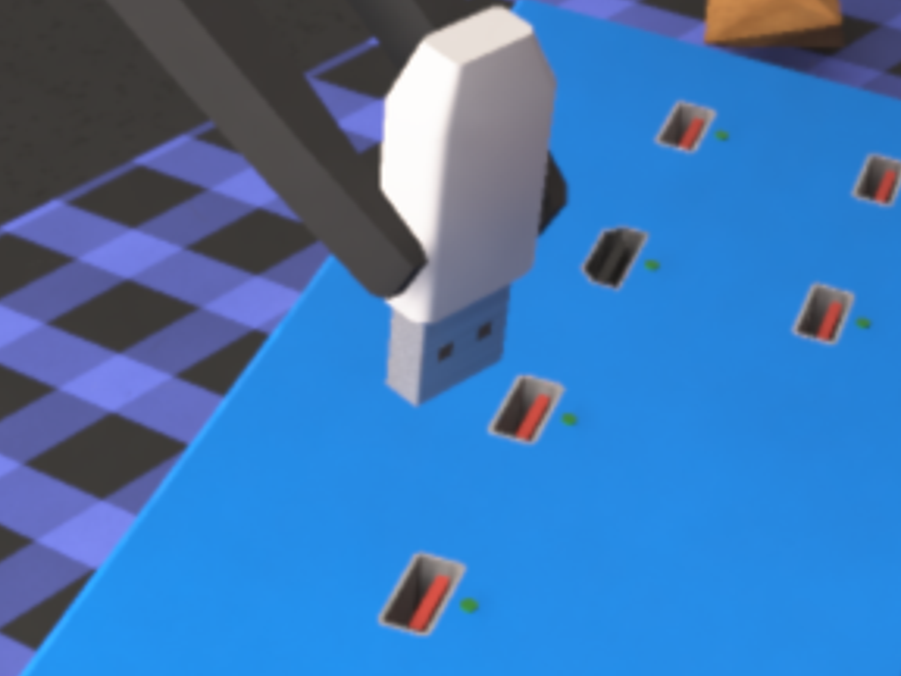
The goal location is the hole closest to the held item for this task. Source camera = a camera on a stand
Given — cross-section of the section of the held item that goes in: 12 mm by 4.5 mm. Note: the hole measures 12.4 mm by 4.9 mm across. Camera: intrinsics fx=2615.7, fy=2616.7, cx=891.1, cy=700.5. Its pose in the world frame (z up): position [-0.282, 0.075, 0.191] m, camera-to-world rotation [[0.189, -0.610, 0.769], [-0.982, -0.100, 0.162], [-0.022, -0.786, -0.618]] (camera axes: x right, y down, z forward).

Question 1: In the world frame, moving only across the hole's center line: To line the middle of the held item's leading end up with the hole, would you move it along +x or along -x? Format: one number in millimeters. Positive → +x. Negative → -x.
0.0

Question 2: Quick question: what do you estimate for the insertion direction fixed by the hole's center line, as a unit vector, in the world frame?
[0.00, 0.22, -0.98]

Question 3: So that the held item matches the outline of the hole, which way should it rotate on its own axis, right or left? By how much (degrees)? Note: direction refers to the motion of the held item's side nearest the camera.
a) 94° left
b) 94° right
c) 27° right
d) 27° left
c

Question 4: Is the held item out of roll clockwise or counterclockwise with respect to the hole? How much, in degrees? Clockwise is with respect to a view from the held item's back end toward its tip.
clockwise, 27°

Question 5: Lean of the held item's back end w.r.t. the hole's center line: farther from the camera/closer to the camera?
closer

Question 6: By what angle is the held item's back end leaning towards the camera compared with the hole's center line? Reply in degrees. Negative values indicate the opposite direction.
6

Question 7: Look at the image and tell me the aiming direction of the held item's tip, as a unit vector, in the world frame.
[0.11, 0.24, -0.96]

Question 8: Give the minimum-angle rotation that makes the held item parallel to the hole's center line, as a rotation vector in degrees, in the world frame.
[-2, 6, 1]

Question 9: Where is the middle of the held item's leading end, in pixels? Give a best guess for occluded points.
(444, 372)

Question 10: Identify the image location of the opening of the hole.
(422, 593)

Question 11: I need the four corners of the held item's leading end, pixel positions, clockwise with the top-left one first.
(385, 384), (472, 337), (503, 361), (416, 409)

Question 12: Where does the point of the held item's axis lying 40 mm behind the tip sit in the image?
(478, 36)

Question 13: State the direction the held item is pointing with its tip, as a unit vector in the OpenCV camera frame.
[-0.20, 0.67, 0.72]

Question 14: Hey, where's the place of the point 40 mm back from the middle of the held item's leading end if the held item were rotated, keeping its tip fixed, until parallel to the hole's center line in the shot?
(481, 10)

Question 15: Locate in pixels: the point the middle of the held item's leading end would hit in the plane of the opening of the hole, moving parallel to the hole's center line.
(422, 593)
